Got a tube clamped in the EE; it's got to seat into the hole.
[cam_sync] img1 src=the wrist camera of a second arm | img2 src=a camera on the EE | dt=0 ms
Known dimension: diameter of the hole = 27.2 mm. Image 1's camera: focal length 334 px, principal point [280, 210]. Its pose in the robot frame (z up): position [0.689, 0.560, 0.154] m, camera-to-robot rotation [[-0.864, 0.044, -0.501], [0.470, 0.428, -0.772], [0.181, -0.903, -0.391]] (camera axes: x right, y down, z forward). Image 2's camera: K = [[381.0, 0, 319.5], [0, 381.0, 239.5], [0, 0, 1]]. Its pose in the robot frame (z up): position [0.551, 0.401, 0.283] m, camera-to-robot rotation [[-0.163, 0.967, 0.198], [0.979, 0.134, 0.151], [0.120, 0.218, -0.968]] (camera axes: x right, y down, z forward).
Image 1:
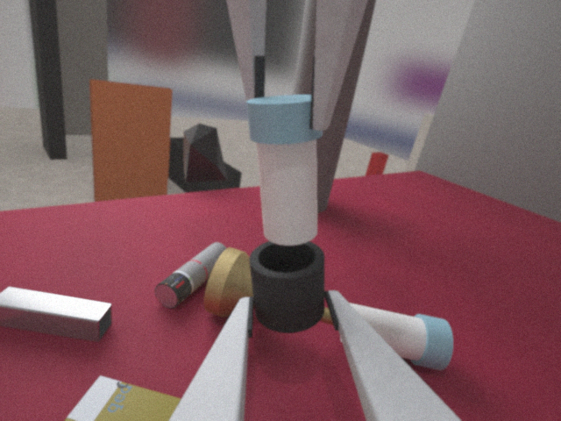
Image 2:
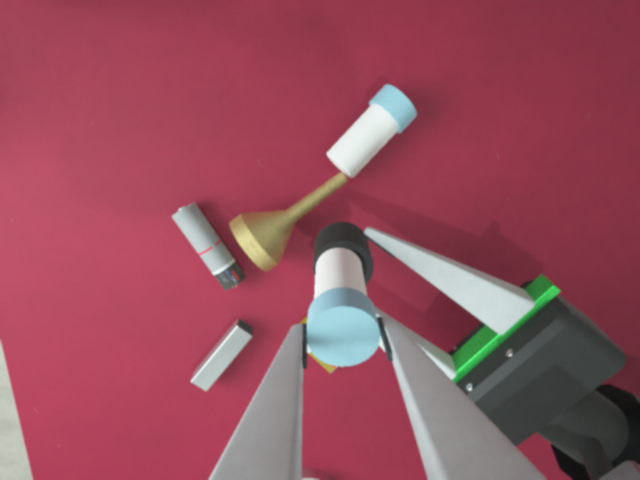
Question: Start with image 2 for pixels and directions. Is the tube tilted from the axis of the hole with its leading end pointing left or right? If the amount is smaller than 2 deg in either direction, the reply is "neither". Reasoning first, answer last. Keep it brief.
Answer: Leading end at [338, 267]
50 mm back along its center line: [342, 321]
If it were straight, that would be at [342, 321]
The difference has a component of 0.0 px left
At about 2.3 px/mm, that's 0.0 / 2.3 = 0.0 mm
Its back end leans asin(0.0 / 50) = 0° that way
So: neither
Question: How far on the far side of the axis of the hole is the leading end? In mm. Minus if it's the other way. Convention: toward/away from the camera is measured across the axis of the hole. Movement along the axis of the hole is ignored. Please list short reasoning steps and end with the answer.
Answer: Image 2: leading end at [338, 267], hole at [343, 268]
Image 1: leading end at [290, 233], hole at [286, 255]
Let g be the gap along the axis, d the offset away from image 2's camera, and s the offset to the right in image 2
s ≈ -2.5 mm
In image 2 it looks -0.9 mm out along the axis: 0.47 g + 0.88 d + 0.01 s = -0.9
In image 1 it looks 10.3 mm out along the axis: 0.85 g - 0.36 d - 0.39 s = 10.3
Solving: g = 8.6 mm, d = -5.6 mm
So: -5.6
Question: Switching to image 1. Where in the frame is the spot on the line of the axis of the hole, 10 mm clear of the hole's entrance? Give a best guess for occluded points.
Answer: [285, 237]
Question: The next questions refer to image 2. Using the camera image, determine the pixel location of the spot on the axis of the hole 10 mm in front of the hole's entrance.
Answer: [344, 277]
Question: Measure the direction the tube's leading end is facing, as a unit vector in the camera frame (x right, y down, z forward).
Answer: [0.01, -0.41, 0.91]
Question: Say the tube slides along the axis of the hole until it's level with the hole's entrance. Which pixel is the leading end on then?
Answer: [338, 260]
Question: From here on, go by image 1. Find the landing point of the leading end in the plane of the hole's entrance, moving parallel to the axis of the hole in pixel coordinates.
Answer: [291, 249]
